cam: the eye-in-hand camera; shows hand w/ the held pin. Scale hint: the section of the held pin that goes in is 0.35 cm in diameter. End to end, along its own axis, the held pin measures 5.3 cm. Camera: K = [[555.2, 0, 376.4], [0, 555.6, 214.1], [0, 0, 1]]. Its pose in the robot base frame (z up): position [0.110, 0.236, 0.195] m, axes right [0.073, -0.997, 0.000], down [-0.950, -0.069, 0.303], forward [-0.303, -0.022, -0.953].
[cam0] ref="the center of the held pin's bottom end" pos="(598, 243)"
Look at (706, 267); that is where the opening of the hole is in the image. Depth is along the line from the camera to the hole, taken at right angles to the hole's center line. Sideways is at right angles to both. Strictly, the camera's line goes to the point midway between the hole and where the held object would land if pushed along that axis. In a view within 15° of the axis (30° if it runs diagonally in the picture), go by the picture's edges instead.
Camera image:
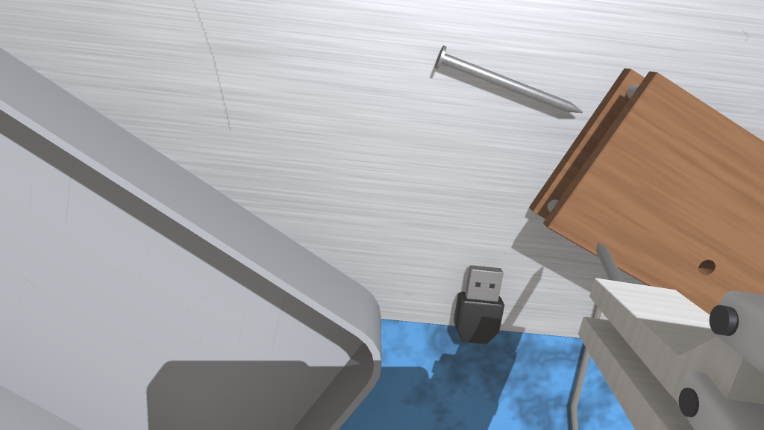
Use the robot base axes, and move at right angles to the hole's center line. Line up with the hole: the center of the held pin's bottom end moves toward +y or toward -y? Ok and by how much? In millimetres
-y, 40.9 mm
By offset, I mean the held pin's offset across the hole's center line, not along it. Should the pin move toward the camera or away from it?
away
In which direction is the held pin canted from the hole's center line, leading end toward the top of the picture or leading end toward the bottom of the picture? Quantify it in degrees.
Up, 9 degrees
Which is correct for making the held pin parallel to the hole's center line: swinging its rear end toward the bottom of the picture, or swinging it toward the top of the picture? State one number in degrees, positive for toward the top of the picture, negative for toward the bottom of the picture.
9
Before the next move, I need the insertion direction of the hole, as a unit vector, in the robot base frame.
[0.00, 0.00, -1.00]
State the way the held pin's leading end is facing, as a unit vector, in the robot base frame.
[0.10, -0.14, -0.98]
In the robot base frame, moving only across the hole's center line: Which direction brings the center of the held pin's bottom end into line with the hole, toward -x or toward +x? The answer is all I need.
-x
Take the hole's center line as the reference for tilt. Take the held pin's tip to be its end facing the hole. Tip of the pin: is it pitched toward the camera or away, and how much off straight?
Away, 4°
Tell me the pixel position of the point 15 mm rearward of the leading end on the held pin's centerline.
(609, 265)
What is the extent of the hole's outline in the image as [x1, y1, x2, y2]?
[698, 259, 715, 275]
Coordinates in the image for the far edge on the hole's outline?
(712, 272)
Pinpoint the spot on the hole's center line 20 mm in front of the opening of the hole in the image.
(744, 293)
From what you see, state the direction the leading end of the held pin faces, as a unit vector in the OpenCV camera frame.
[0.15, -0.39, 0.91]
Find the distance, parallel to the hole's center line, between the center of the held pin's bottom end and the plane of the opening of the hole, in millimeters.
7.0 mm
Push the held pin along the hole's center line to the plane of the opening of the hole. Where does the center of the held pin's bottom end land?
(590, 235)
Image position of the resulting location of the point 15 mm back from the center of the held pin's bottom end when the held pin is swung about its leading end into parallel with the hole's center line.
(618, 261)
